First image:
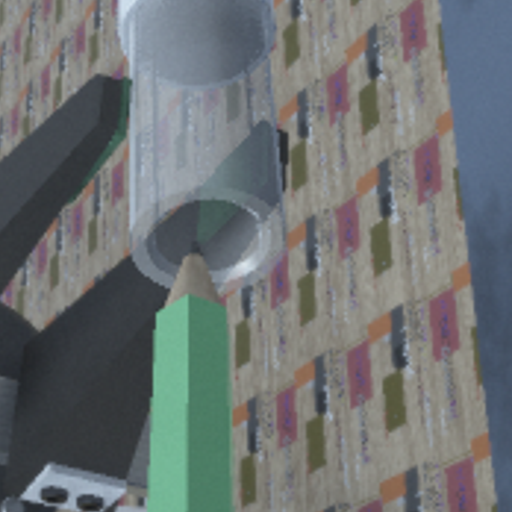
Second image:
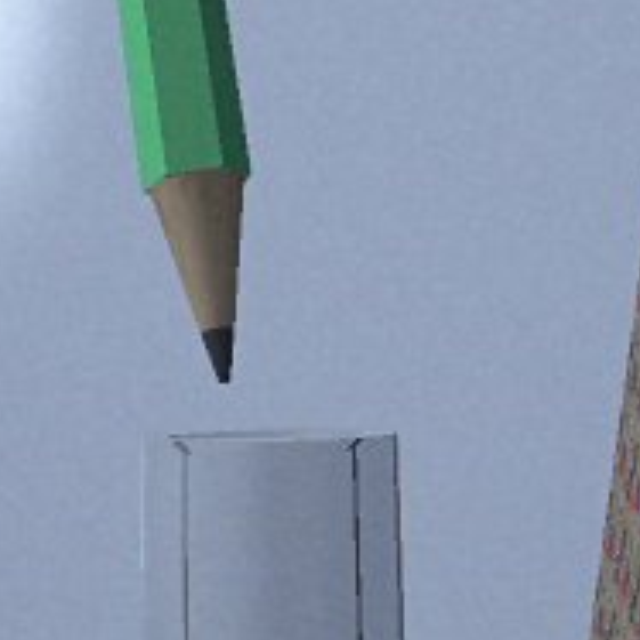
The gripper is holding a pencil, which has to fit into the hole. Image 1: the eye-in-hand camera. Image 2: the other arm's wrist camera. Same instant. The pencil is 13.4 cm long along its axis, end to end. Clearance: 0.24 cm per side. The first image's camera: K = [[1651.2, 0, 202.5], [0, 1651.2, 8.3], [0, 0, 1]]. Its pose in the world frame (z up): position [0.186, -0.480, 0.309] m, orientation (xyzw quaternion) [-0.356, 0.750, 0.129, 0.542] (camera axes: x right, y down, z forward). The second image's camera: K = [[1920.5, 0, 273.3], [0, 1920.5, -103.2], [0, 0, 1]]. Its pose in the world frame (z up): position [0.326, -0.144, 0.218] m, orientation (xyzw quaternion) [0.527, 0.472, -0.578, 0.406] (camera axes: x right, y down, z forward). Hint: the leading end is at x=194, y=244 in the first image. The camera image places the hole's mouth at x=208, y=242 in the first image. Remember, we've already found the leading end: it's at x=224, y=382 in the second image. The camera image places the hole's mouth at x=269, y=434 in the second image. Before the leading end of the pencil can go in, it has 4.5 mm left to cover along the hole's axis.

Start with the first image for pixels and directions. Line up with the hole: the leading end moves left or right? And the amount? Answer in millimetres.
2.0 mm right

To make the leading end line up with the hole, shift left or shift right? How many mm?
2.0 mm right

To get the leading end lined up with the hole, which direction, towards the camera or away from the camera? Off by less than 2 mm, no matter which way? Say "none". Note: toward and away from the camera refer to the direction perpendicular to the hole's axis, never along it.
away

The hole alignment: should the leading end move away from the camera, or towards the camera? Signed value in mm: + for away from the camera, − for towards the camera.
4.8

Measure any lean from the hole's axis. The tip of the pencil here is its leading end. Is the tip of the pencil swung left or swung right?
It's swung right.

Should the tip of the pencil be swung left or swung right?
It should be swung left.

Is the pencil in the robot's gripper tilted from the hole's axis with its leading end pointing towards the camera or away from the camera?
away

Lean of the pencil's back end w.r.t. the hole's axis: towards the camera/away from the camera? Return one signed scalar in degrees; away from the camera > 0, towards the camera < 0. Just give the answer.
-13.9
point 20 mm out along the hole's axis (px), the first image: x=213, y=354
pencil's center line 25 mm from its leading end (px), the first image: x=193, y=357
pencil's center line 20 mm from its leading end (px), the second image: x=195, y=171
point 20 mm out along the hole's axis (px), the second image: x=264, y=205
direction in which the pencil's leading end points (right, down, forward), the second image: [0.15, 0.90, -0.41]
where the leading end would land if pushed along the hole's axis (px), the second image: x=225, y=433
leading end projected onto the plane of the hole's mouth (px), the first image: x=193, y=220

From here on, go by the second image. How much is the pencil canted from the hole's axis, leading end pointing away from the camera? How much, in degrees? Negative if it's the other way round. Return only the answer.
-11.9

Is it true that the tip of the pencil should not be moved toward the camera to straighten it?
Yes

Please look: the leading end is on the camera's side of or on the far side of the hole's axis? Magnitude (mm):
3.4 mm to the far side
